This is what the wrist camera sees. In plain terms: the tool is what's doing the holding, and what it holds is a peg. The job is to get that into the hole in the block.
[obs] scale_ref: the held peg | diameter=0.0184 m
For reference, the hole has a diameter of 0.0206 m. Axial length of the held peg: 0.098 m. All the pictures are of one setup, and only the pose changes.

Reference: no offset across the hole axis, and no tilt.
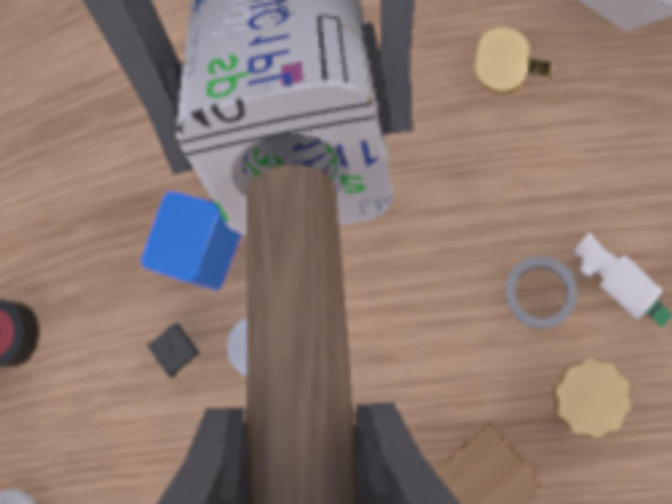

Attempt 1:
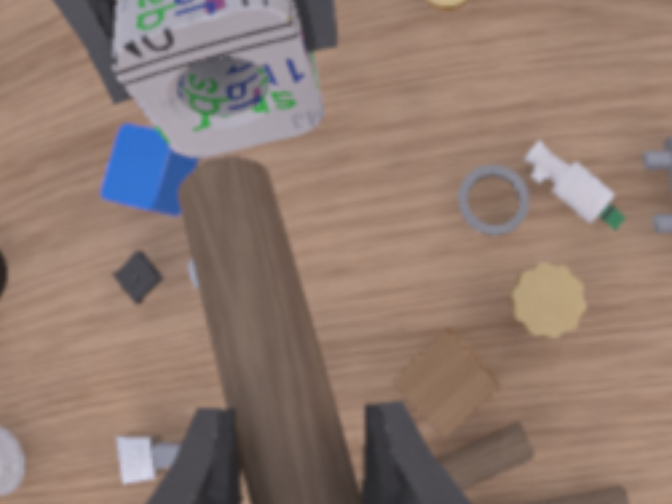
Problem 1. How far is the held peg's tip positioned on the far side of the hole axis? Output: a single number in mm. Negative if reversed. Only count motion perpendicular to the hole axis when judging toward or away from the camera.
-4

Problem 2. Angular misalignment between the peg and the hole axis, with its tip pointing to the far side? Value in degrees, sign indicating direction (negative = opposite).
1

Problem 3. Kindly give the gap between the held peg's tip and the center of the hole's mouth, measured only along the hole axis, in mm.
26 mm

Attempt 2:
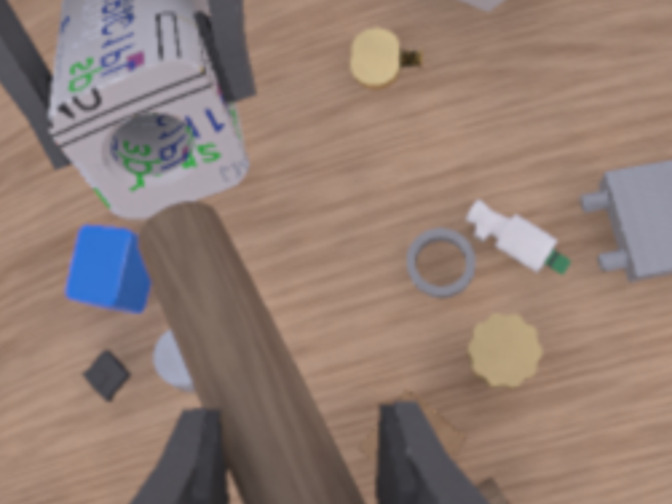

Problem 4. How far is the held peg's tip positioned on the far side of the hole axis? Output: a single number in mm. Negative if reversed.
-2

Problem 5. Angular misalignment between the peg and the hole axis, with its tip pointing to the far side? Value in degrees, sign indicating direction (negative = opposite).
4

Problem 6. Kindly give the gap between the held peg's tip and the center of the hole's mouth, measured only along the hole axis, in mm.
28 mm
